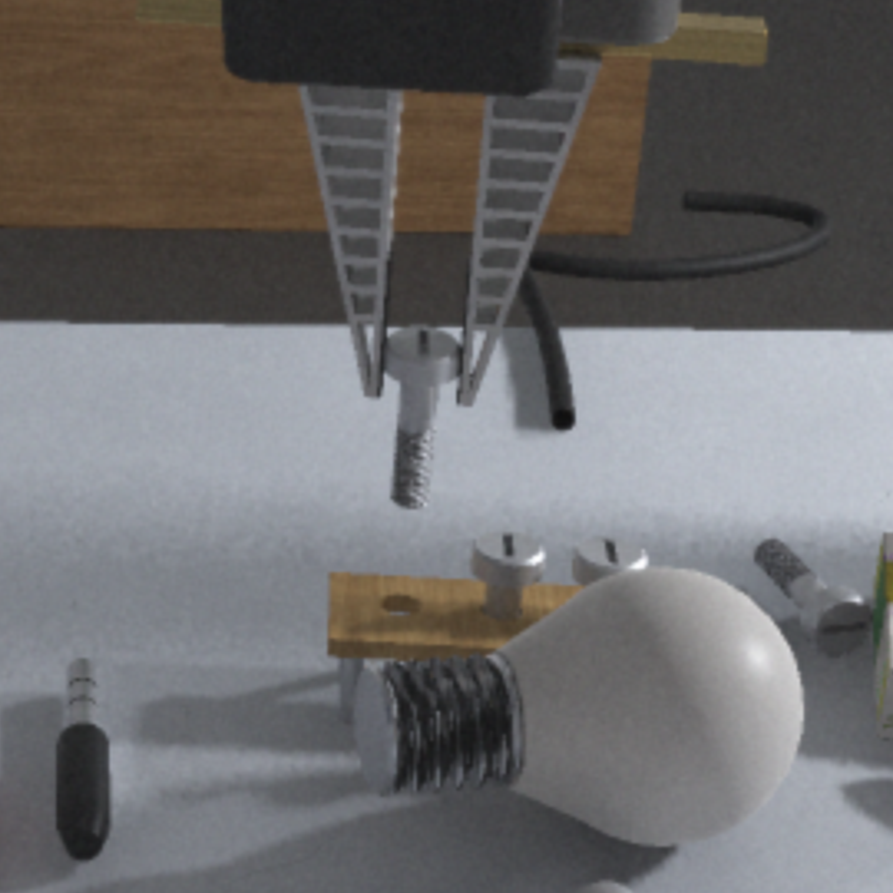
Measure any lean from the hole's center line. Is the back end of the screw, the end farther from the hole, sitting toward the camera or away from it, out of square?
Toward the camera
